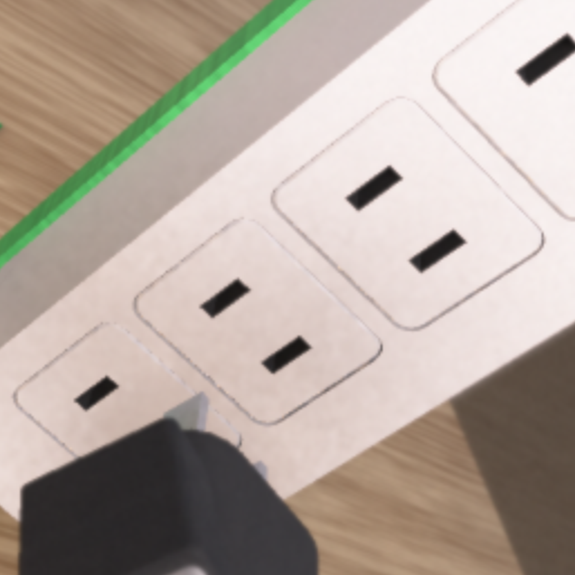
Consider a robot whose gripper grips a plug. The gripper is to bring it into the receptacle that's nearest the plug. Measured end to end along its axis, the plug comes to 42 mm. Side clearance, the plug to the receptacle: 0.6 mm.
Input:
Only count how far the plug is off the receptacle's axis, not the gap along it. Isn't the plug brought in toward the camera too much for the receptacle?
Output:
No

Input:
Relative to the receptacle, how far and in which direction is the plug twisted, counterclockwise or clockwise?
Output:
It's twisted 6.7° clockwise.

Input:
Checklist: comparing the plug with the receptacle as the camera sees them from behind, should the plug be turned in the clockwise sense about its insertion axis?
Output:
No

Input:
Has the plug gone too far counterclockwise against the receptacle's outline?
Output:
No

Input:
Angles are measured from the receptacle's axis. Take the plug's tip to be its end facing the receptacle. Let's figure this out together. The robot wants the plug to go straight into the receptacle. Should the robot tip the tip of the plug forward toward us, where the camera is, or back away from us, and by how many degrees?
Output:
Forward toward us, 4.3 degrees.

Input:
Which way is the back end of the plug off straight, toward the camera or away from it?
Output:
Toward the camera, by 4.3°.

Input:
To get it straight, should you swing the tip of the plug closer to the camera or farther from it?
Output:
closer

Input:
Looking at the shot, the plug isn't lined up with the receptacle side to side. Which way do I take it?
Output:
Right

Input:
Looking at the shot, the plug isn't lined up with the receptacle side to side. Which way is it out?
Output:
Left

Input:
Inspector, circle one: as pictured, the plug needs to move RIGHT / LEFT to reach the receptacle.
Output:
Right
